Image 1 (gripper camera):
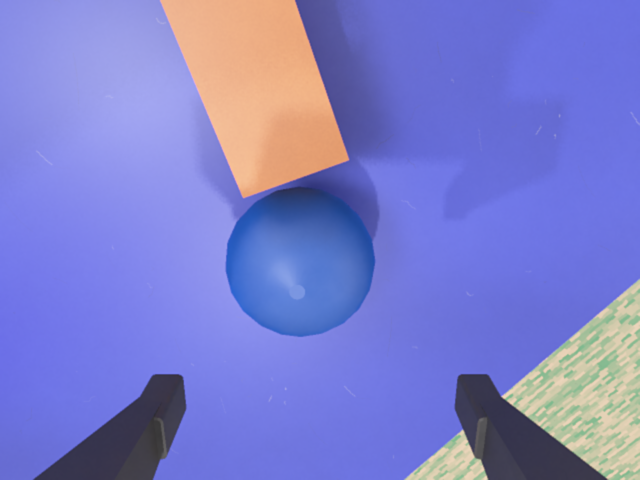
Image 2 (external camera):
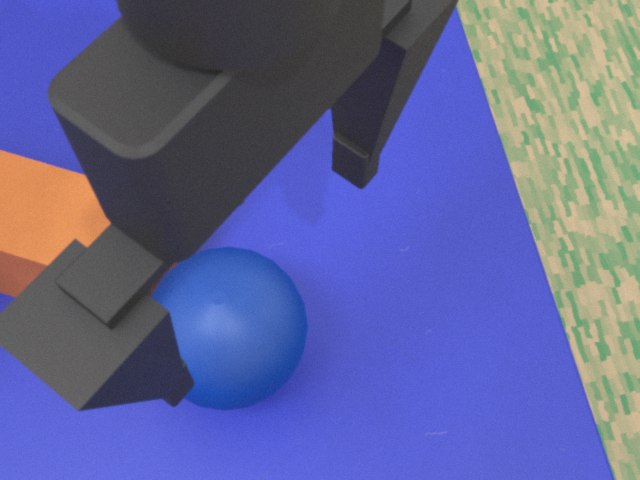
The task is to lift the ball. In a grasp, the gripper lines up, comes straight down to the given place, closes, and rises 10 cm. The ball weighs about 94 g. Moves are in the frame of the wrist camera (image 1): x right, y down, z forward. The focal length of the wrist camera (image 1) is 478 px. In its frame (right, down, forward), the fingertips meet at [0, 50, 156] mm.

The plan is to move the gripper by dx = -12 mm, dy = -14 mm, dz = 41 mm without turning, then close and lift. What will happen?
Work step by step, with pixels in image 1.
Open fingertips: [183, 325] and [396, 325]
Their height above the table: 60 mm
Way in: clear.
The fingers overlap it by 5 mm from their tips.
They meet a corner or a slope.
That's too steep for friction to hold.
Answer: It slips out of the fingers as they lift.
